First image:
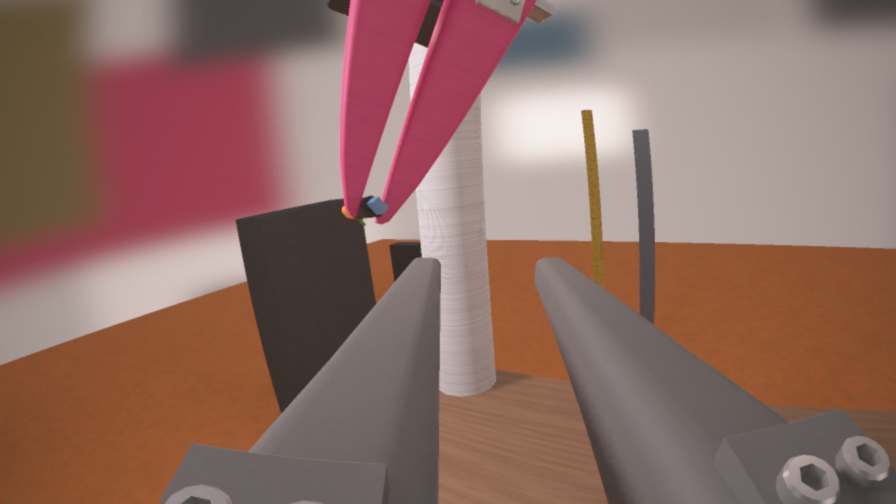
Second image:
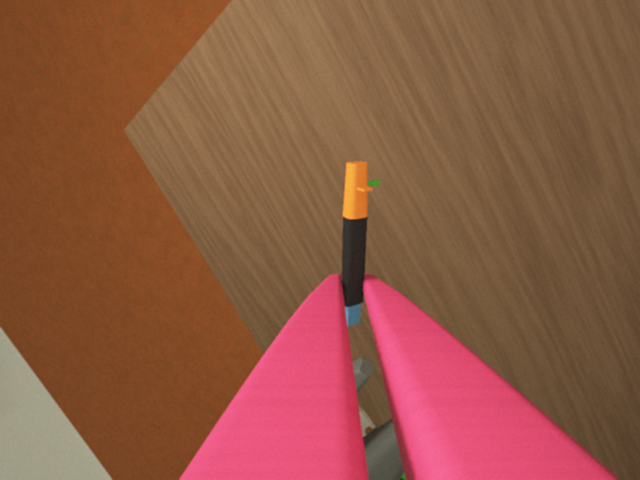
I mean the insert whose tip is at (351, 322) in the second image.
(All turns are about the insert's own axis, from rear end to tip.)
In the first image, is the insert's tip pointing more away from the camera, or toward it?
toward

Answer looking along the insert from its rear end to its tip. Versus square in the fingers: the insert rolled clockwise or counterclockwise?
counterclockwise

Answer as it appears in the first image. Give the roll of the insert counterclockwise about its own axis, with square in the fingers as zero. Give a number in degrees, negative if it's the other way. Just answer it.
-30

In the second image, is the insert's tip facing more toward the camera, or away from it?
away
